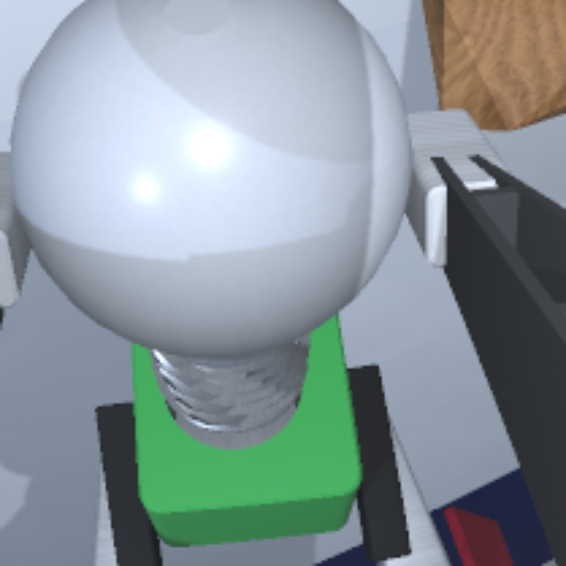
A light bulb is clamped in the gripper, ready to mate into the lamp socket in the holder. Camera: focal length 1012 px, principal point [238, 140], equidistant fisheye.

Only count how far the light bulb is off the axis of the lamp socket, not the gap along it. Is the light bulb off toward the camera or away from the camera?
toward the camera

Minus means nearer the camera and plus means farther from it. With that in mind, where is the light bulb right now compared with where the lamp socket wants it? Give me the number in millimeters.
-7 mm

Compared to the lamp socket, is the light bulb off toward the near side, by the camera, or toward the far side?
Toward the near side, 7 mm.

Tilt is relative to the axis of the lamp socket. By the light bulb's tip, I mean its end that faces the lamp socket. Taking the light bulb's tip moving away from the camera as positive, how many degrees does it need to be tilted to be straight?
5°

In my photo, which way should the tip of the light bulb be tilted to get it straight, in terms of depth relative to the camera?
Away from the camera
